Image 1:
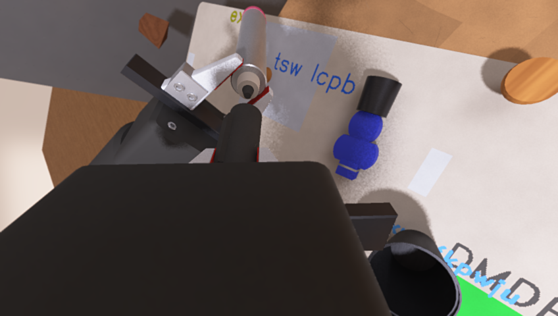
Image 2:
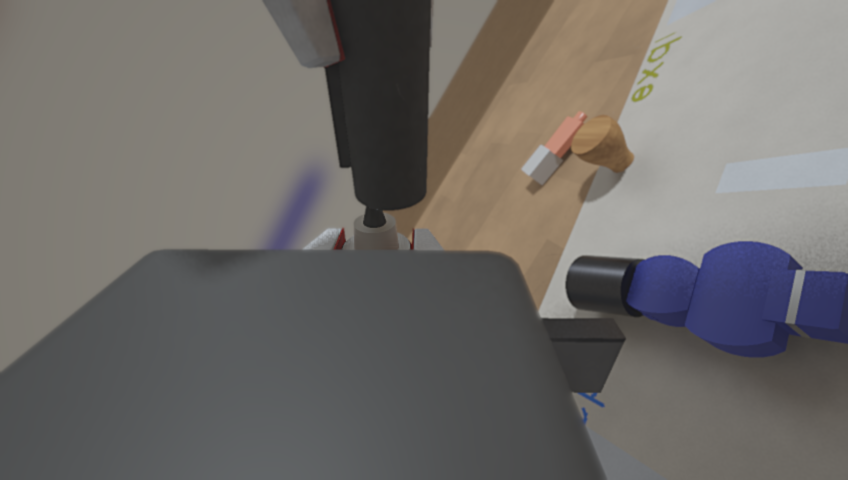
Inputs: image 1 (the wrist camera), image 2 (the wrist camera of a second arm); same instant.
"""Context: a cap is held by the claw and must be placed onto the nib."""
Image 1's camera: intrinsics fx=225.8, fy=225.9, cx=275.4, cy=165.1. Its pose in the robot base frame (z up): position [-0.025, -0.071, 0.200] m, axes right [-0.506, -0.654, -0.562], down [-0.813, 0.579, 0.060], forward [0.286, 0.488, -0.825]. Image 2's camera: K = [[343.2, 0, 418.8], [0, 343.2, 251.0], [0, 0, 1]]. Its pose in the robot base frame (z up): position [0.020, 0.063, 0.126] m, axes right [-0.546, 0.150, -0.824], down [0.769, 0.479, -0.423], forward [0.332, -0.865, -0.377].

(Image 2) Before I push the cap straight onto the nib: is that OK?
Not yet. Tilt the cap's rear end 5° away from the camera, pivoting on its leading end. Shift the cap 4.6 mm left and 6.8 mm away from the camera. Then push it straight on.
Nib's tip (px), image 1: [247, 95]
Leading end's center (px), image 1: [246, 115]
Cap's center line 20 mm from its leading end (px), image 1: [241, 143]
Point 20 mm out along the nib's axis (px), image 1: [245, 119]
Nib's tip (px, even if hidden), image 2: [373, 204]
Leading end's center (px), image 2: [390, 191]
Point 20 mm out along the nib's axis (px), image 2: [366, 127]
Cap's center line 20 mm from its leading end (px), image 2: [386, 105]
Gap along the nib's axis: 6.5 mm
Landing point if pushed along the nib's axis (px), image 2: [392, 215]
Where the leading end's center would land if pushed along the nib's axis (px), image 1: [246, 108]
